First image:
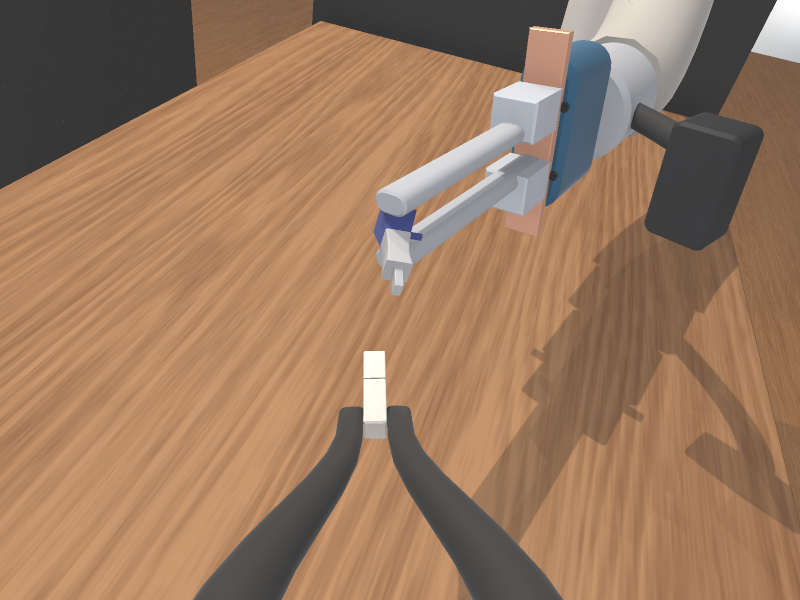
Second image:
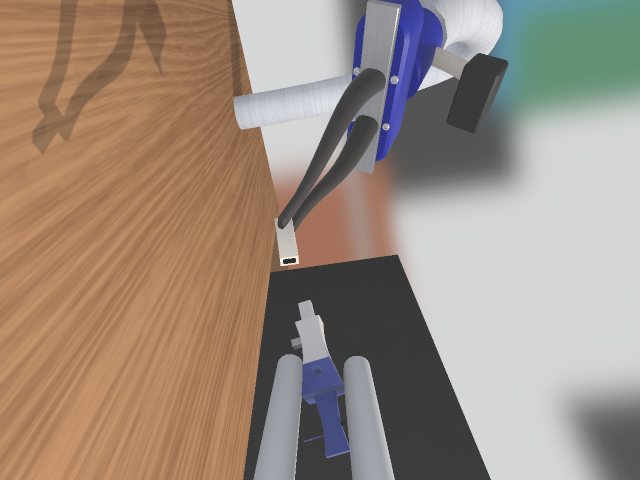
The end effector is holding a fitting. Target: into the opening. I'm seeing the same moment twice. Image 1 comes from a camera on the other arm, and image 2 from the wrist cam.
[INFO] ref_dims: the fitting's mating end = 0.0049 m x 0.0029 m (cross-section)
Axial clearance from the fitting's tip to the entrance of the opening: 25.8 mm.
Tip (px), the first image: [397, 290]
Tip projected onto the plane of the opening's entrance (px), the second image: [295, 249]
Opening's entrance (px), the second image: [289, 261]
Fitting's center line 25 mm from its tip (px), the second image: [319, 367]
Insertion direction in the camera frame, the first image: [0.04, 0.71, -0.70]
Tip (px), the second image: [304, 303]
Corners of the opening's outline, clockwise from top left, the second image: [282, 259], [295, 257], [295, 262], [283, 264]
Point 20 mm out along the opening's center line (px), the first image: [374, 310]
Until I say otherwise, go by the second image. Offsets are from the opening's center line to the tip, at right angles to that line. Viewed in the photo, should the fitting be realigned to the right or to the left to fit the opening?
Left
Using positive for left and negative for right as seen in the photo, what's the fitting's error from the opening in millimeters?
-3.5 mm
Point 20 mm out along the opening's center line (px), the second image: [295, 300]
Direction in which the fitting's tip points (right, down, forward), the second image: [-0.22, -0.76, 0.61]
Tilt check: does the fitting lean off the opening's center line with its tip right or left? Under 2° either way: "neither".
Left
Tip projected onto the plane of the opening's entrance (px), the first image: [400, 352]
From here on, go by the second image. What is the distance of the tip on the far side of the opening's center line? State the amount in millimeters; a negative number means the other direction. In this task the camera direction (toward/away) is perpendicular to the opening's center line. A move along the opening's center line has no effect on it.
-7.5
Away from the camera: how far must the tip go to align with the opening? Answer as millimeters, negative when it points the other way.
7.5
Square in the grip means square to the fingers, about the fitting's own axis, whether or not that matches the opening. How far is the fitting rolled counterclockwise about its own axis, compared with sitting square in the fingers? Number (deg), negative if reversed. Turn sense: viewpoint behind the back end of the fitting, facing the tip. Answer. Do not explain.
13
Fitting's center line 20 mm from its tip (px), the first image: [395, 247]
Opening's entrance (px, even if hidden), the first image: [374, 360]
